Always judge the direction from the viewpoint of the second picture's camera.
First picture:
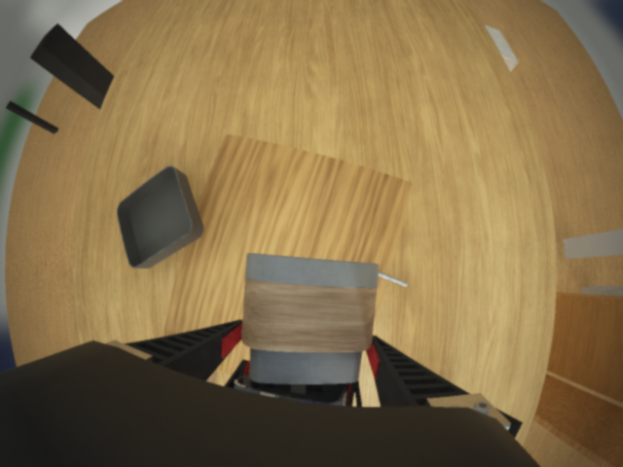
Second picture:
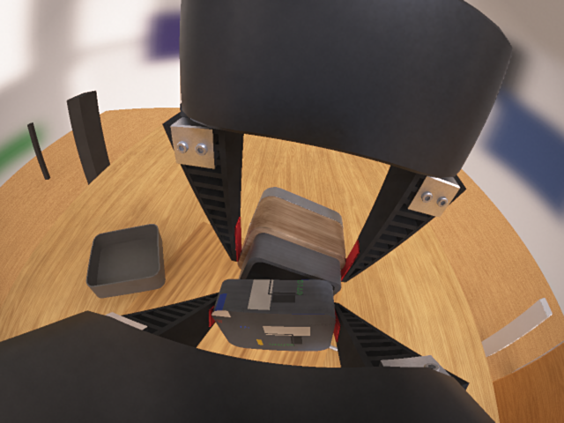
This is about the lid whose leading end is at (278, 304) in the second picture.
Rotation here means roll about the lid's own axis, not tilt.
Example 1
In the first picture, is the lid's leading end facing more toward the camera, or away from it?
Toward
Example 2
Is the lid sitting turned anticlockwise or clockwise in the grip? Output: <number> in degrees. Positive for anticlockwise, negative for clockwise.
5
